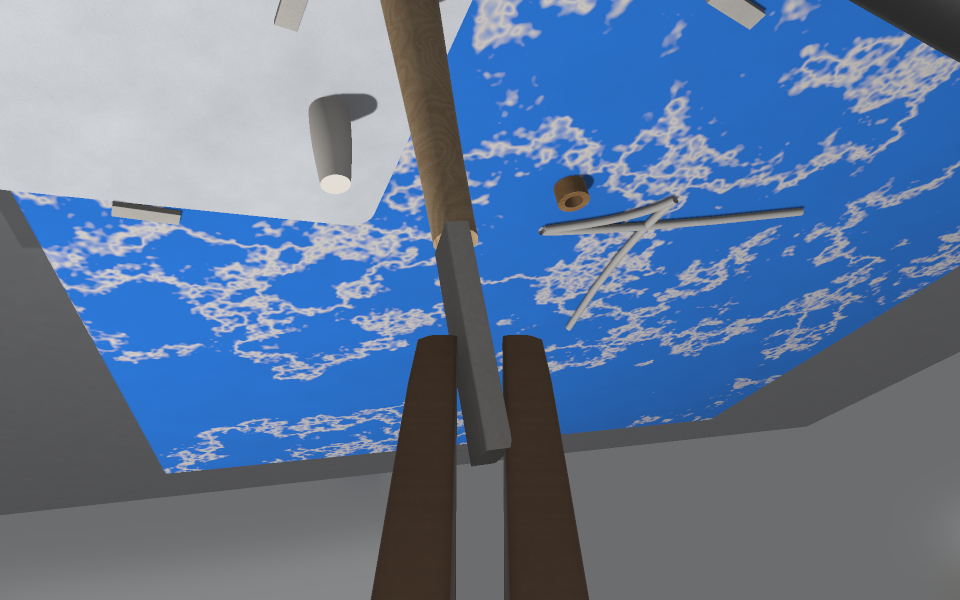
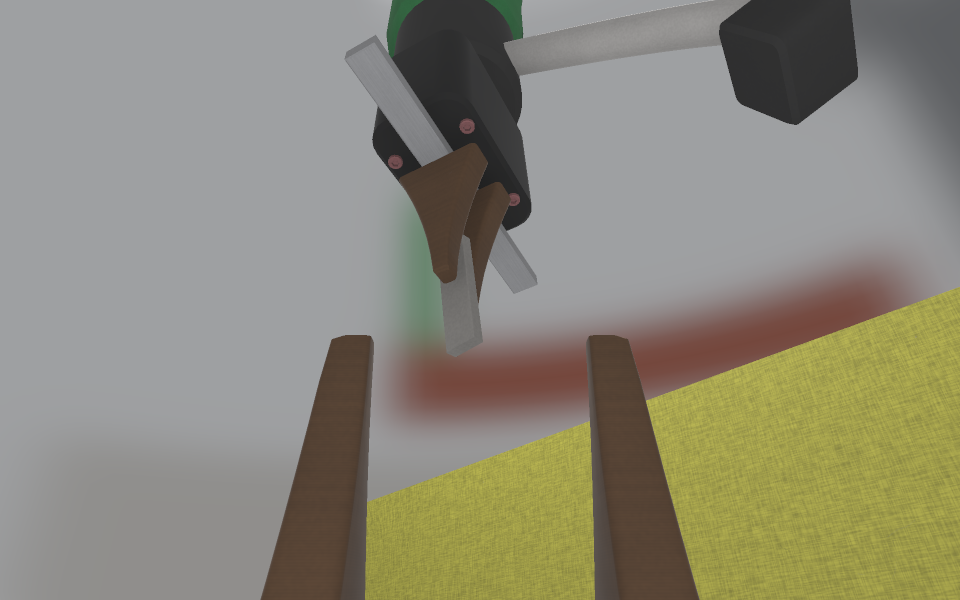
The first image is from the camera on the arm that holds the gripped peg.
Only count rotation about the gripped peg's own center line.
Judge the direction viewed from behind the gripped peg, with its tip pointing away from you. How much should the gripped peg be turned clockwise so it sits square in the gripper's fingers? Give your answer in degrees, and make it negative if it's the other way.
-13.5
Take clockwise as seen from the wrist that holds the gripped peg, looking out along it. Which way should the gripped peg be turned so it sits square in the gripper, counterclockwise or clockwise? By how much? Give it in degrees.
counterclockwise, 13.5 degrees
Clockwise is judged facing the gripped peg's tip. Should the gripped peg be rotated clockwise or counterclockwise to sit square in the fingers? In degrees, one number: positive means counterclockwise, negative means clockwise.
-13.5
